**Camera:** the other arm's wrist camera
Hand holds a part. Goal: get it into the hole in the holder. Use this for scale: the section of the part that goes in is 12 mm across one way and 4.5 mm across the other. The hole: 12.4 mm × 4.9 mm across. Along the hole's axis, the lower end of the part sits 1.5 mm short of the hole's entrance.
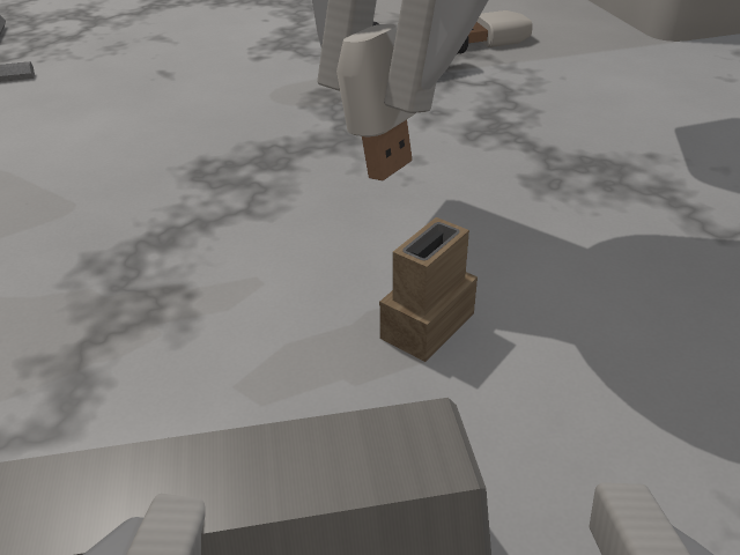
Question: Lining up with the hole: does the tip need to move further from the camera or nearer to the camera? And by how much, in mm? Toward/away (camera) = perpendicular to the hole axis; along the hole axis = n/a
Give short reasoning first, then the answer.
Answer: Tip at (390, 169), hole at (431, 240)
Gap along the axis ≈ 1.5 mm
Pushed straight in, it lands at (390, 175)
Its miss has a component of 64.8 px further from the camera
Scale that way ≈ 2.41 px/mm
Offset = 64.8 / 2.41 = 26.9 mm
Answer: 26.9 mm nearer
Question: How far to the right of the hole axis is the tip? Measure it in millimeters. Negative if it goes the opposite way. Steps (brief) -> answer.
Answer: Tip at (390, 169), hole at (431, 240)
Gap along the axis ≈ 1.5 mm
Pushed straight in, it lands at (390, 175)
Its miss has a component of 42.0 px to the left
Scale that way ≈ 4.47 px/mm
Offset = 42.0 / 4.47 = 9.4 mm
Answer: -9.4
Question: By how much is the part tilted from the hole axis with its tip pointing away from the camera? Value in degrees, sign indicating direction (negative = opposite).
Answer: -6
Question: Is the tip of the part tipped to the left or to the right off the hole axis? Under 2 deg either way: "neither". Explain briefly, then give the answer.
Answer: Tip at (390, 169)
30 mm back along its center line: (371, 42)
If it were straight, that would be at (391, 45)
The difference has a component of 20.3 px to the left
At about 4.67 px/mm, that's 20.3 / 4.67 = 4.3 mm
Its tail end leans asin(4.3 / 30) = 8° that way, so its tip points to the right
Answer: right
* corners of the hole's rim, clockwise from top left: (404, 250), (438, 223), (457, 231), (424, 259)
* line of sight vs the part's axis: 67 deg
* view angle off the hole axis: 55 deg
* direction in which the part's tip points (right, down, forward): [0.16, 0.83, 0.53]
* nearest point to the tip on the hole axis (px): (431, 235)
